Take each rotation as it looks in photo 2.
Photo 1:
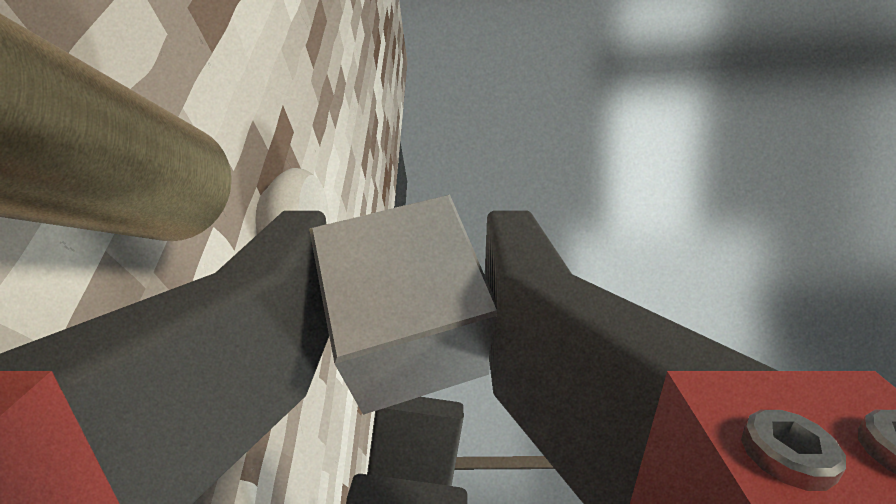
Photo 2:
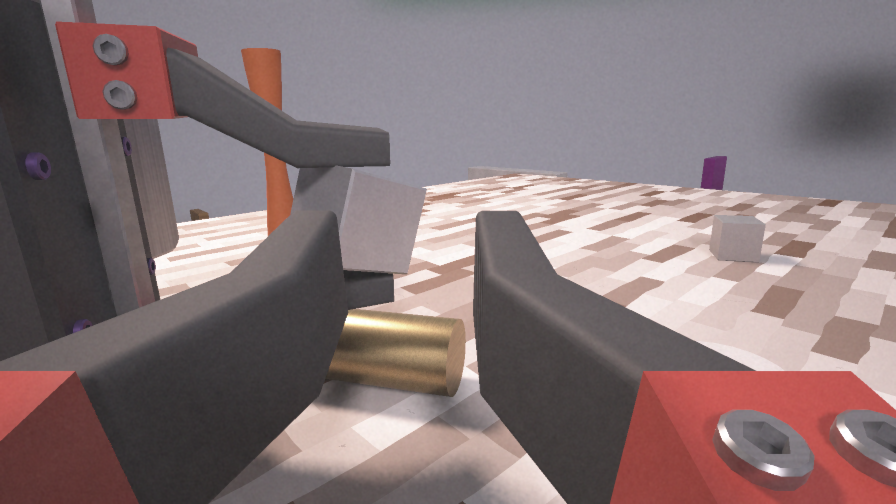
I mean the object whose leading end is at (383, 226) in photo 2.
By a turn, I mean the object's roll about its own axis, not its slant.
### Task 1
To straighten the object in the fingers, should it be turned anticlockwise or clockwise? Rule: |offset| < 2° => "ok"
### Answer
Anticlockwise
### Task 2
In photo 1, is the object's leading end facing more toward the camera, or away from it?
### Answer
Away
